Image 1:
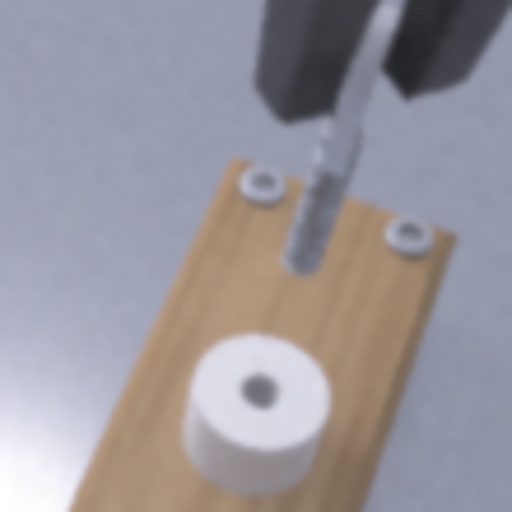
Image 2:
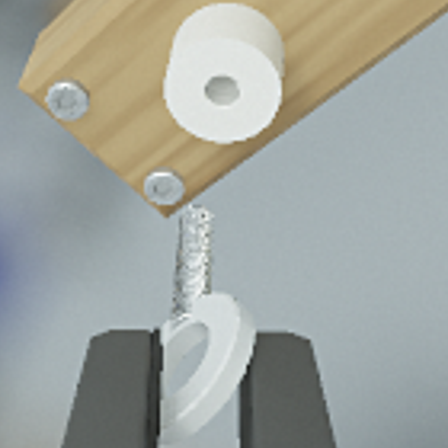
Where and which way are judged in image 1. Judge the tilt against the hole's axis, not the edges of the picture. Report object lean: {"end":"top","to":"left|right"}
{"end":"top","to":"right"}
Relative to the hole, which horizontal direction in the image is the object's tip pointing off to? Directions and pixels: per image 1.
Left
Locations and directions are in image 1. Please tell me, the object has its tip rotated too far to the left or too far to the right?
Too far to the left.
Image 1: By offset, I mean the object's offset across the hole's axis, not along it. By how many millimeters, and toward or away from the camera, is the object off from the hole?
2 mm toward the camera.
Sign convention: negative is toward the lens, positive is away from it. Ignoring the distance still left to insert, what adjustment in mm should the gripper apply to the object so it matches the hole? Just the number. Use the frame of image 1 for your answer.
2
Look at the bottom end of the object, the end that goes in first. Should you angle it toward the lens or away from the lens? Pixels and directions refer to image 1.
away
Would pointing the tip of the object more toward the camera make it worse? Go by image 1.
Yes
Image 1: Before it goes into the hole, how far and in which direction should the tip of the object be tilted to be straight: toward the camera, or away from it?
3° away from the camera
